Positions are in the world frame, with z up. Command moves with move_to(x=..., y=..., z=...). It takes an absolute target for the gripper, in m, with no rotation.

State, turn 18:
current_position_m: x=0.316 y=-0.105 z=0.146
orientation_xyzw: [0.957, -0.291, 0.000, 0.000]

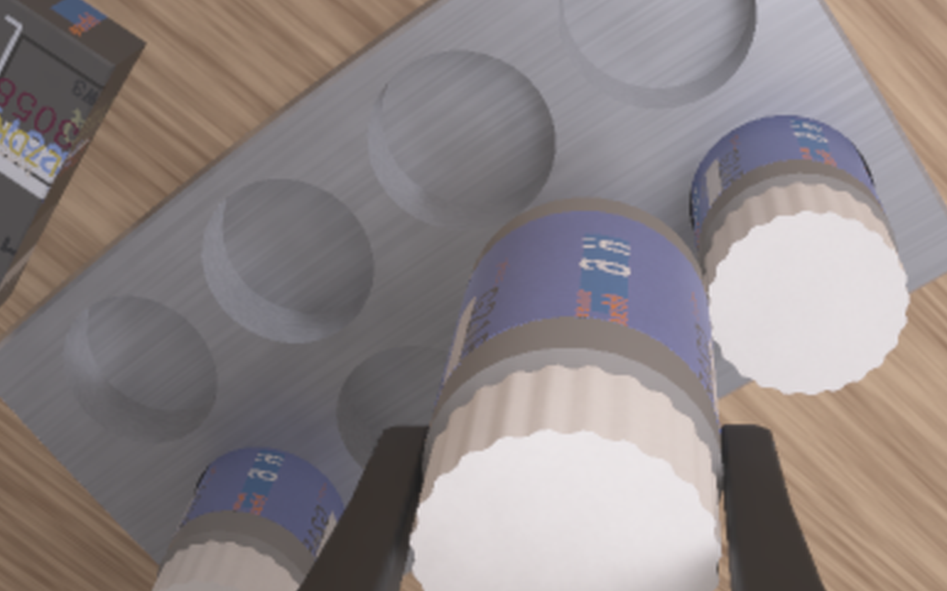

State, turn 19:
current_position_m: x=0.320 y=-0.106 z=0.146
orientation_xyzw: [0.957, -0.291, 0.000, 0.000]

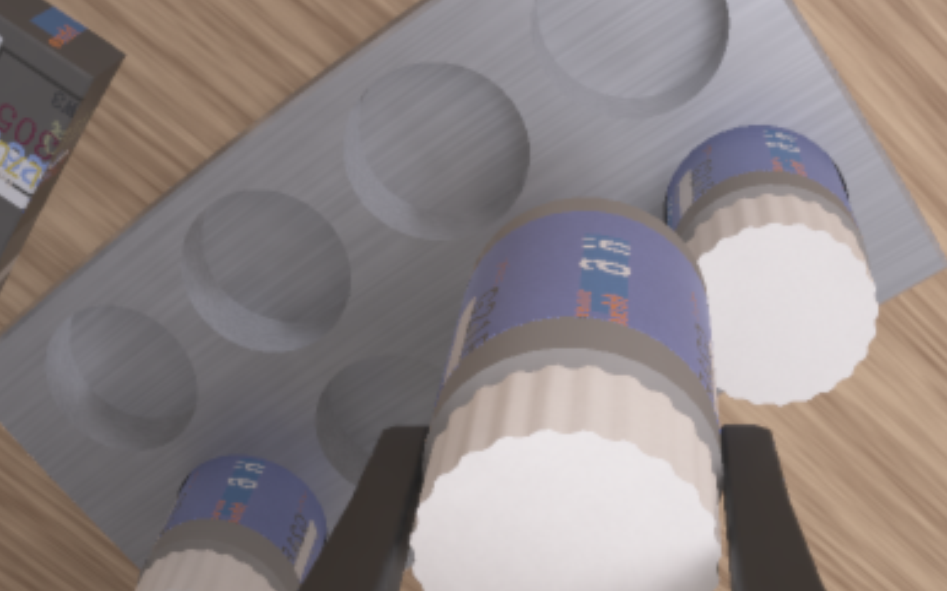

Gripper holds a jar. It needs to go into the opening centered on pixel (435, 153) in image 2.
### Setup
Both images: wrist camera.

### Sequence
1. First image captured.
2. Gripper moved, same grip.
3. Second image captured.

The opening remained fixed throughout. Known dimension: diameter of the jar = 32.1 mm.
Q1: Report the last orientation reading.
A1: [0.957, -0.291, 0.000, 0.000]

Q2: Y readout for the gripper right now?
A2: -0.106 m

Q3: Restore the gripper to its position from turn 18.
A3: move_to(x=0.316, y=-0.105, z=0.146)

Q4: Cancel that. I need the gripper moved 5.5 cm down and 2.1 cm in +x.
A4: move_to(x=0.341, y=-0.106, z=0.091)
